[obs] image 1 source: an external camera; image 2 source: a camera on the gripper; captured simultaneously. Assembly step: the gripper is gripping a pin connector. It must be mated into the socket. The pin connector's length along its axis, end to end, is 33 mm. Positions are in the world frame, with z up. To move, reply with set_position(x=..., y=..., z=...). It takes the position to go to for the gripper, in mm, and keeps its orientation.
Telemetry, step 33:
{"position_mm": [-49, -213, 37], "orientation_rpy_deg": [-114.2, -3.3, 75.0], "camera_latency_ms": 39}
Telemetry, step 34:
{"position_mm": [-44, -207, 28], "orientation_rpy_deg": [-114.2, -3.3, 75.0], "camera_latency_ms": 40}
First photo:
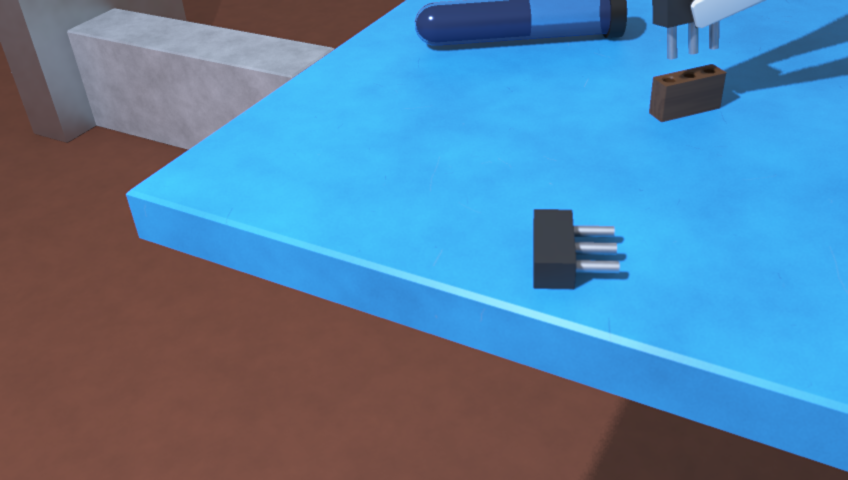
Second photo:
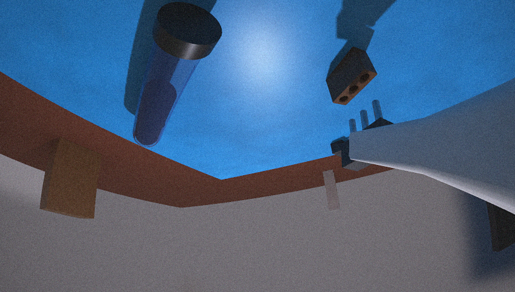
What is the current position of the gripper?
[-44, -207, 28]
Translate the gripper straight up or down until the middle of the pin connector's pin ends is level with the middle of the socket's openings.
set_position(x=-44, y=-207, z=13)
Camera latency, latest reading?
40 ms
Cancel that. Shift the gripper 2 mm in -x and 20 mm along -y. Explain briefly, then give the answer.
Now at [-44, -207, 28]
Move by [-2, -20, 0]
x: -44 - 2 = -46
y: -207 - 20 = -227
z: 28 + 0 = 28
So: set_position(x=-46, y=-227, z=28)
